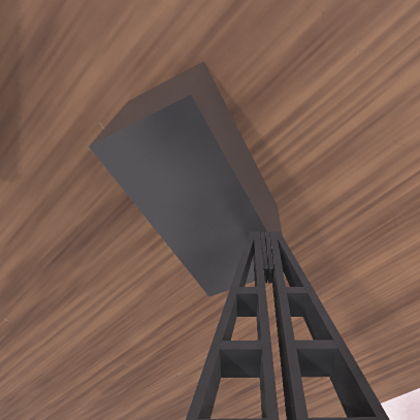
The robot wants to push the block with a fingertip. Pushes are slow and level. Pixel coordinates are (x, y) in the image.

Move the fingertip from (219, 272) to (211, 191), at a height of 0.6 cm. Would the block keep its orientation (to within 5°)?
Yes.
